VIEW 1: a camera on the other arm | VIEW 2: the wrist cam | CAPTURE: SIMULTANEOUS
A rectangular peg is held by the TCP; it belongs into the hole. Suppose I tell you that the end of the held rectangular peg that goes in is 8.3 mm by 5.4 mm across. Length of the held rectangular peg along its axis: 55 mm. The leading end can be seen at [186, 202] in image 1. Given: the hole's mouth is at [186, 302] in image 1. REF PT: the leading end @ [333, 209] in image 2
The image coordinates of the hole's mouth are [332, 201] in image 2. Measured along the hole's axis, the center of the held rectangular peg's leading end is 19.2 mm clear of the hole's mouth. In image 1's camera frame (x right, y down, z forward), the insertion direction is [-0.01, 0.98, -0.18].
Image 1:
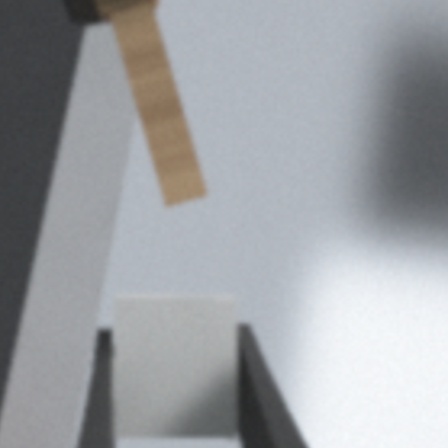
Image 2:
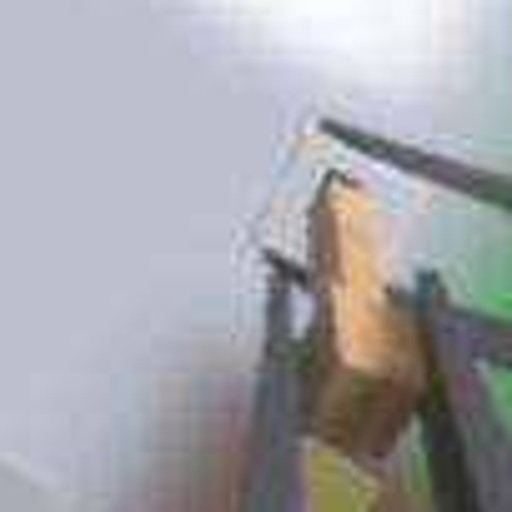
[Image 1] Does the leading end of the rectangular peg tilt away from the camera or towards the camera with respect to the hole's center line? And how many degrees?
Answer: 12.1° away

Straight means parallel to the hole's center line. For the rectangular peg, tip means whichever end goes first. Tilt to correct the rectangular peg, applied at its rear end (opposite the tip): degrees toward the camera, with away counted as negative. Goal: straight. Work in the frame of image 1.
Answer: -12.1°

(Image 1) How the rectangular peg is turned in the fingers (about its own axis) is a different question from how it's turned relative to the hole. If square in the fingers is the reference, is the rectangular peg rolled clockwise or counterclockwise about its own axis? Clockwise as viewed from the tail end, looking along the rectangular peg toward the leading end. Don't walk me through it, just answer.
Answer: Clockwise

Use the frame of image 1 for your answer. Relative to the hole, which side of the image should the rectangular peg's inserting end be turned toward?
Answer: Left

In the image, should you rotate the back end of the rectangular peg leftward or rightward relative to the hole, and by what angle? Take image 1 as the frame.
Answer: Rightward, 16.8°
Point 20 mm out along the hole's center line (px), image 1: [187, 197]
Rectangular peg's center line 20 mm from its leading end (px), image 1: [157, 101]
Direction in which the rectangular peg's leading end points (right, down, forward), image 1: [0.28, 0.96, 0.03]
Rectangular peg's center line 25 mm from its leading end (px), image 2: [344, 287]
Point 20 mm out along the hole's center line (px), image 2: [333, 209]
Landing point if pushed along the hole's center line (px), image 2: [332, 201]
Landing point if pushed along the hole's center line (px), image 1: [185, 302]
